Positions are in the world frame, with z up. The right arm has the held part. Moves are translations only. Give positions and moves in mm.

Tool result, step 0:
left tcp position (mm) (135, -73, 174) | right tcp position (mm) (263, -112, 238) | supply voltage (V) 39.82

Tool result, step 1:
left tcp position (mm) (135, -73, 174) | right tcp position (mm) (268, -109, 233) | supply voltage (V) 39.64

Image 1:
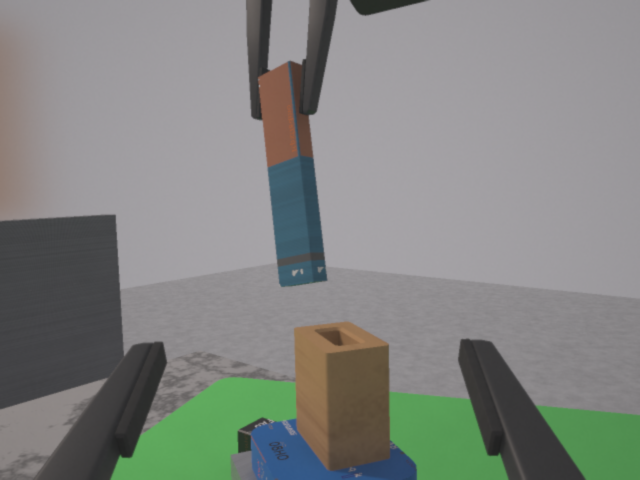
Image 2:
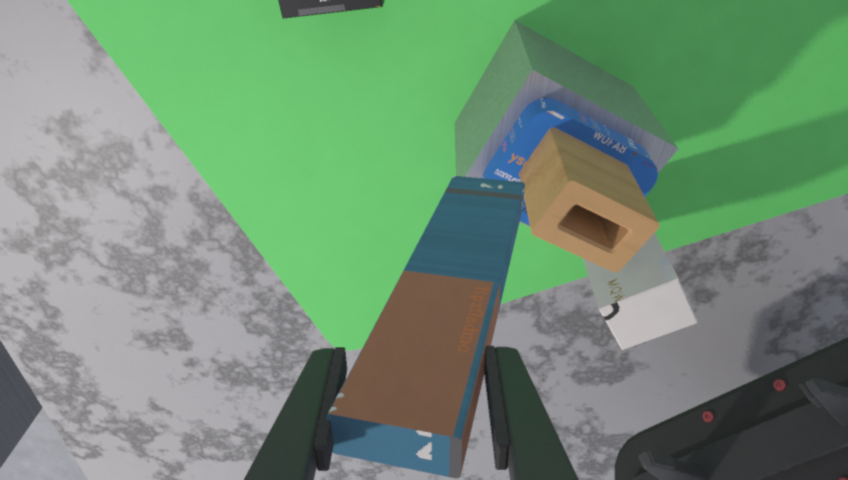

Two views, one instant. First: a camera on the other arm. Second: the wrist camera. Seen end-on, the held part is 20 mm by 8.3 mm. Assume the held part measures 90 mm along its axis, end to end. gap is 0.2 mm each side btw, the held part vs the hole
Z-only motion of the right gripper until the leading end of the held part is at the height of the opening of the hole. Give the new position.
(268, -109, 222)
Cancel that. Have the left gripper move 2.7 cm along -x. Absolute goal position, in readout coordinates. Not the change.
(108, -73, 174)
